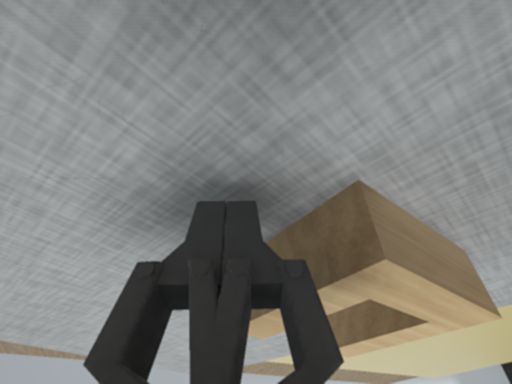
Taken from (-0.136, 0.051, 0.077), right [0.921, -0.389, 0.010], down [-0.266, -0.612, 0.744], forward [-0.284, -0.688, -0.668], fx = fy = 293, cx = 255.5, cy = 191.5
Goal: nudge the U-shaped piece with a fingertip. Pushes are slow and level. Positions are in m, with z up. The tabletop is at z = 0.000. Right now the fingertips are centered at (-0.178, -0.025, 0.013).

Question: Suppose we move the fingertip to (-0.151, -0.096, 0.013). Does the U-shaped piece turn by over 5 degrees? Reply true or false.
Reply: true

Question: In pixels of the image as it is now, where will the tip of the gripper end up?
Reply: (342, 282)

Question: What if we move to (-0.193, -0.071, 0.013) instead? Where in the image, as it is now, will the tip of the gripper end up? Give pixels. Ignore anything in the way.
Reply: (244, 277)
